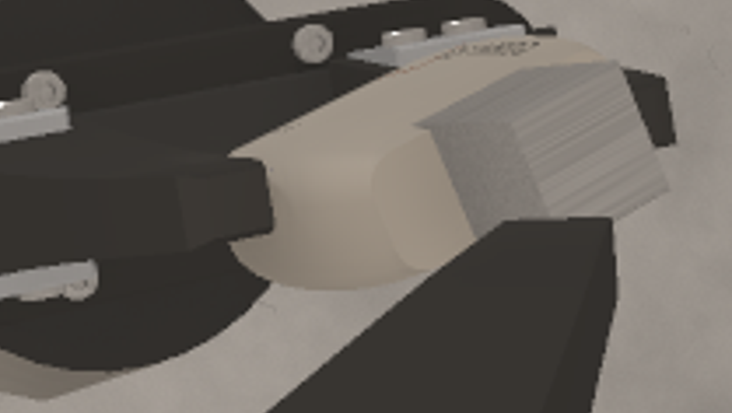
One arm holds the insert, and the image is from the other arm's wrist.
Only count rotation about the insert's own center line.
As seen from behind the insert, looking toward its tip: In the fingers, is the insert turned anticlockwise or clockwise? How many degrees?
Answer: clockwise, 14 degrees
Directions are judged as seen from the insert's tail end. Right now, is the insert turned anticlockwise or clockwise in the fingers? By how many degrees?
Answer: clockwise, 14 degrees
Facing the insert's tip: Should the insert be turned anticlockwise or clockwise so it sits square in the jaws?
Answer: clockwise
